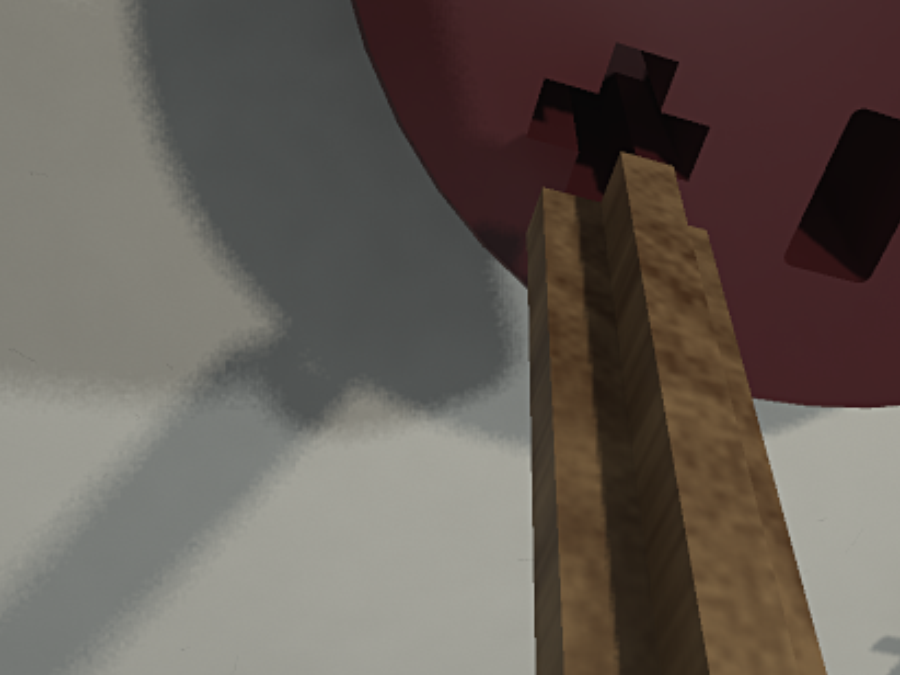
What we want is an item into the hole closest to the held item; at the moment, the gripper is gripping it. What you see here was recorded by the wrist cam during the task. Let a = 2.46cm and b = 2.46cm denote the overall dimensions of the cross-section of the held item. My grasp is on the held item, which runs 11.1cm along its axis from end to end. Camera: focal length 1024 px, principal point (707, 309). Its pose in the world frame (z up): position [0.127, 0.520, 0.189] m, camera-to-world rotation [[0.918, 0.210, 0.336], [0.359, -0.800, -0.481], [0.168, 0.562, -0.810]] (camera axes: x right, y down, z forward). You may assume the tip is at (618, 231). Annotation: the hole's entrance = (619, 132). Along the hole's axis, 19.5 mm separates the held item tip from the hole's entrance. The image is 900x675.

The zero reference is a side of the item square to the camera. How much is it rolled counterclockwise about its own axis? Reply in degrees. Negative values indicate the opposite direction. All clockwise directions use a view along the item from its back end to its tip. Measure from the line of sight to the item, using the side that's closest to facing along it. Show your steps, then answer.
Across its tip, its midline runs from (534, 210) to (696, 251)
Square to the camera, that would run from (532, 243) to (702, 219)
So it's rolled about 26° clockwise
Final answer: -26
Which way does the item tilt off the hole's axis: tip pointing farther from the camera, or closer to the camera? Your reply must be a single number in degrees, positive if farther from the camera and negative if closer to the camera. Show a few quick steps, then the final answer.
If it were straight, the item would be seen about 31° from end-on
It's seen about 33° from end-on
Its back end leans 33 - 31 = 2° farther from the camera, so its tip points closer to the camera
Final answer: -2
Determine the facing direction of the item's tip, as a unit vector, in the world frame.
[0.00, 0.06, -1.00]
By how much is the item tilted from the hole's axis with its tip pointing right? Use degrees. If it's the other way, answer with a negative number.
2
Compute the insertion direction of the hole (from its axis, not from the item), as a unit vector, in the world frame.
[0.00, 0.00, -1.00]
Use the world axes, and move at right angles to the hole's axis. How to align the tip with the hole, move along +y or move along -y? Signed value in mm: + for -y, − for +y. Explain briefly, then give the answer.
Move right ≈ 3.3 mm, along [0.87, 0.49, 0.00]
Move farther from the camera ≈ -6.0 mm, along [0.49, -0.87, 0.00]
y: 3.3 × 0.49 + -6.0 × -0.87 = 6.8 mm
Final answer: -6.8
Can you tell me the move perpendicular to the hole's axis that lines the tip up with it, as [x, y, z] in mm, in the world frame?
[0.0, 6.8, 0.0]
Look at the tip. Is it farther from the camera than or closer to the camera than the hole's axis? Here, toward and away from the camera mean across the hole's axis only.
farther
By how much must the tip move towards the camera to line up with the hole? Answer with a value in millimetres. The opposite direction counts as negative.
6.0
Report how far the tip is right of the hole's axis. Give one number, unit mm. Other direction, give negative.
-3.3
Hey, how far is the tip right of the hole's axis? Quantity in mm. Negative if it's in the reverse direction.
-3.3
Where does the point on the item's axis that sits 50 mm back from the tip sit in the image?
(656, 490)
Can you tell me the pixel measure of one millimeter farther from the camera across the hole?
5.9
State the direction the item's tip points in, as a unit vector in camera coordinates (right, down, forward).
[-0.15, -0.61, 0.78]
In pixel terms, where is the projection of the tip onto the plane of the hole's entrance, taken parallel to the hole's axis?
(606, 169)
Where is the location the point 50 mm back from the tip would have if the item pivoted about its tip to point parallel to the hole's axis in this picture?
(664, 472)
